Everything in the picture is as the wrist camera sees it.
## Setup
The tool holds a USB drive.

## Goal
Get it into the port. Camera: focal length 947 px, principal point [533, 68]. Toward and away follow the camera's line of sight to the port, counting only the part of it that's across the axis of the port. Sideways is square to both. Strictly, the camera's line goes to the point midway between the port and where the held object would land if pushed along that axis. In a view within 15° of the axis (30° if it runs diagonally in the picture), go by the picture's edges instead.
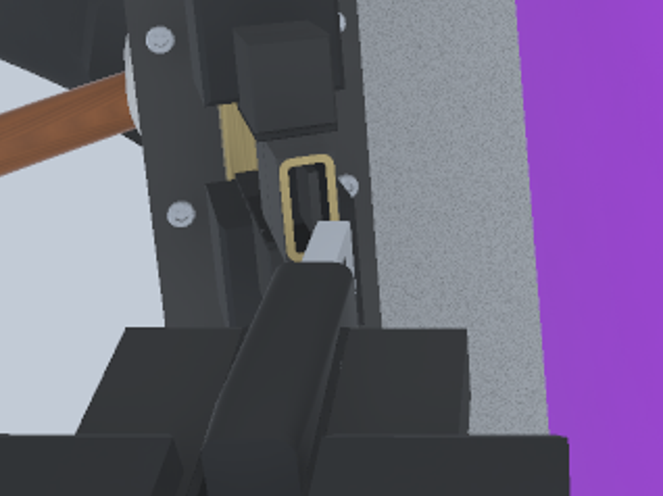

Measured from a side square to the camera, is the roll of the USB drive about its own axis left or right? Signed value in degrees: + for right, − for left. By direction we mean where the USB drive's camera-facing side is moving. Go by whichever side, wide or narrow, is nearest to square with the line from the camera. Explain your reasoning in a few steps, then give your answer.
Across its leading end, its midline runs from [321, 257] to [353, 257]
Square to the camera, that would run from [321, 253] to [352, 262]
So it's rolled about 21° left
=> -21

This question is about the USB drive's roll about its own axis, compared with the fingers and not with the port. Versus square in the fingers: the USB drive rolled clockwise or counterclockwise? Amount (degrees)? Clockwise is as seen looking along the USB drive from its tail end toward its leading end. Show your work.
Across its leading end, its midline runs from [321, 257] to [353, 257]
Square in the fingers, that would run from [321, 257] to [353, 257]
So it's rolled about 0°
=> 0°

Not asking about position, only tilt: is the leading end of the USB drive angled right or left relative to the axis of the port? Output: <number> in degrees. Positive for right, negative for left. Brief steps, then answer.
Leading end at [337, 257]
30 mm back along its center line: [283, 412]
If it were straight, that would be at [395, 353]
The difference has a component of 128.7 px left
At about 9.68 px/mm, that's 128.7 / 9.68 = 13.3 mm
Its tail end leans asin(13.3 / 30) = 26° that way, so its leading end points right
=> +26

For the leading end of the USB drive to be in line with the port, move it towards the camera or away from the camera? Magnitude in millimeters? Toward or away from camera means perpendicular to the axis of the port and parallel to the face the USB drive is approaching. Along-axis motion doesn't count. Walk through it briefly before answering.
Leading end at [337, 257], port at [310, 208]
Gap along the axis ≈ 3.4 mm
Pushed straight in, it lands at [332, 249]
Its miss has a component of 46.6 px away from the camera
Scale that way ≈ 6.6 px/mm
Offset = 46.6 / 6.6 = 7.1 mm
=> 7.1 mm towards

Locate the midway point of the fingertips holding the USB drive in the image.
[303, 360]

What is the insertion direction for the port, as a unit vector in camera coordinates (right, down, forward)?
[-0.40, -0.17, 0.90]

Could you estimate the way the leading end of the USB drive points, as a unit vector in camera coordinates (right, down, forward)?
[0.00, -0.38, 0.93]
